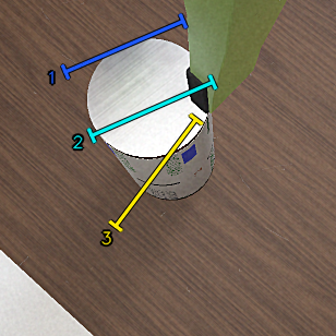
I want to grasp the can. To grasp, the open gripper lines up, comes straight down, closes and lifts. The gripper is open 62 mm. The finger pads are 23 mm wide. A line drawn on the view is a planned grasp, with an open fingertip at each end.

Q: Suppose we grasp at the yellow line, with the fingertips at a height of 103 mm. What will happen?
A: A finger hits the can on the way in.
